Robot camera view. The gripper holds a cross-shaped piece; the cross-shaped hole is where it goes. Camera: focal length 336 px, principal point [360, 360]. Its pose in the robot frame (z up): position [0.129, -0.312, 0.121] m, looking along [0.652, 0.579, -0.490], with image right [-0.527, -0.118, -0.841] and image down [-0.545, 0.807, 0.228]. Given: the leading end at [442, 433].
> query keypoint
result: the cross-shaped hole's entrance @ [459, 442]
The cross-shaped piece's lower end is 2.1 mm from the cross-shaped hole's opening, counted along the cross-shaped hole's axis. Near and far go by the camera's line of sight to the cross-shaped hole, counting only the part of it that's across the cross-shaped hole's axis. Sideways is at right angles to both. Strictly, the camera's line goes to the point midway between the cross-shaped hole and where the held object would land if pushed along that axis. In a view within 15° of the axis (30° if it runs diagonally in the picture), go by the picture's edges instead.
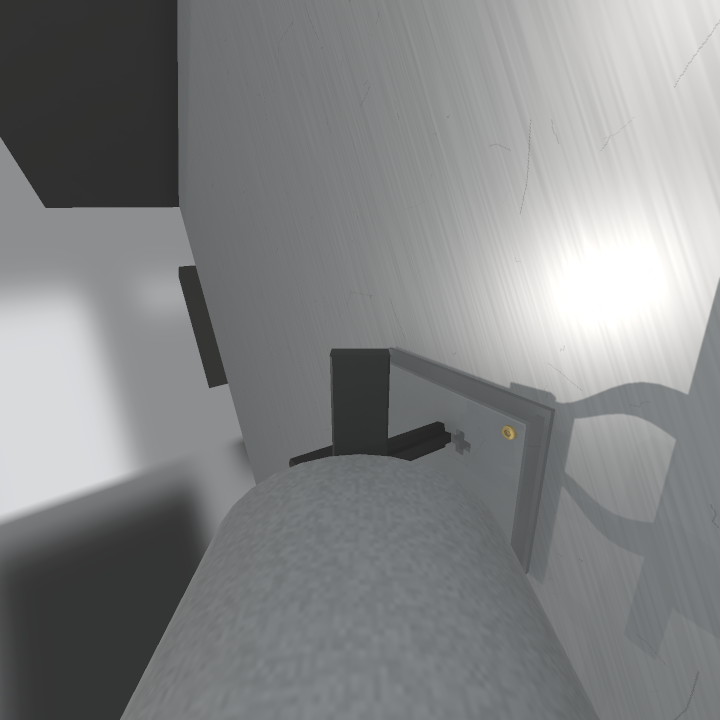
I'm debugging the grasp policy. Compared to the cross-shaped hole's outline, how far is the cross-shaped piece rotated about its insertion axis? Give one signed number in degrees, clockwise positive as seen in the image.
-10°
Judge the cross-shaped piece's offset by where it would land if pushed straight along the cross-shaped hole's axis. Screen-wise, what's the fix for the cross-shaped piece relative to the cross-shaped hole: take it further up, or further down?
Take it further down on the screen.
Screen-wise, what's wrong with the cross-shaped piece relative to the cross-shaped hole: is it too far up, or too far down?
It's too far up on the screen.
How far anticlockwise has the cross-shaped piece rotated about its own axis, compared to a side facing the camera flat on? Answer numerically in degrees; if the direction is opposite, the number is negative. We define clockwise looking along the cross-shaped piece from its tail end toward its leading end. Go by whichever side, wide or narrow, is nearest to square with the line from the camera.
-30
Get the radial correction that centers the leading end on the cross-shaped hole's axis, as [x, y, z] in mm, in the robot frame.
[-8.4, -2.1, 0.0]
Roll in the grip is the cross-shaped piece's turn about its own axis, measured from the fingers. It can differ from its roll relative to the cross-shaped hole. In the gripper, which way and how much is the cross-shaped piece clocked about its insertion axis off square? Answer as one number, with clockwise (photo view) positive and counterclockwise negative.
-10°
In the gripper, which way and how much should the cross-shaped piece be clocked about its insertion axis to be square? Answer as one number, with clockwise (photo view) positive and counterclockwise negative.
10°
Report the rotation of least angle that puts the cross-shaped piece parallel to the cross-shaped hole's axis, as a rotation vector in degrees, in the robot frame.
[-3, -2, 0]
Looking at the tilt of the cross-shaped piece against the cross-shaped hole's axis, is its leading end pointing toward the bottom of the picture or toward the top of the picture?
down
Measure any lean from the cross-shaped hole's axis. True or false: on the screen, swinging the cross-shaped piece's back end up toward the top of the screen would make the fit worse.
True
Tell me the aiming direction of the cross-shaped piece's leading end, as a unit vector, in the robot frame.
[-0.03, 0.06, -1.00]
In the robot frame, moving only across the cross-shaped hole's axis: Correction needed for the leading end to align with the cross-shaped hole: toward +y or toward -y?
-y
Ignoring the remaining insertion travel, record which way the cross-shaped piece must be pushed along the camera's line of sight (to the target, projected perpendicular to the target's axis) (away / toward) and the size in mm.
Toward, 5.8 mm
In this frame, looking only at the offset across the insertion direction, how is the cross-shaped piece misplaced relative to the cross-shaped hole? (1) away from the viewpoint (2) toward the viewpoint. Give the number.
1
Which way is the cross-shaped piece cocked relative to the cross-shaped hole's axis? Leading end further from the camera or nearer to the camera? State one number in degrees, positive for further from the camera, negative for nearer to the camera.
+2
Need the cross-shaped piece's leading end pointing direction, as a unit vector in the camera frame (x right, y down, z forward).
[0.85, -0.16, 0.50]
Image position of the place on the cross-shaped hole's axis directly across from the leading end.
[456, 443]
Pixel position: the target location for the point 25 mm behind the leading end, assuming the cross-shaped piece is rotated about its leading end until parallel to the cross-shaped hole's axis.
[399, 453]
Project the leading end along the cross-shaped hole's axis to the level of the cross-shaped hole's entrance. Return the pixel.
[445, 432]
